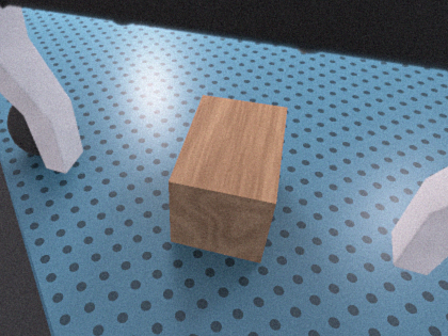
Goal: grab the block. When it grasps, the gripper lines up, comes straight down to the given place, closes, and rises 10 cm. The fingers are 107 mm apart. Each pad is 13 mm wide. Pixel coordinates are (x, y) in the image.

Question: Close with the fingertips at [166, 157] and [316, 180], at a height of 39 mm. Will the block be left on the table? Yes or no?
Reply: No
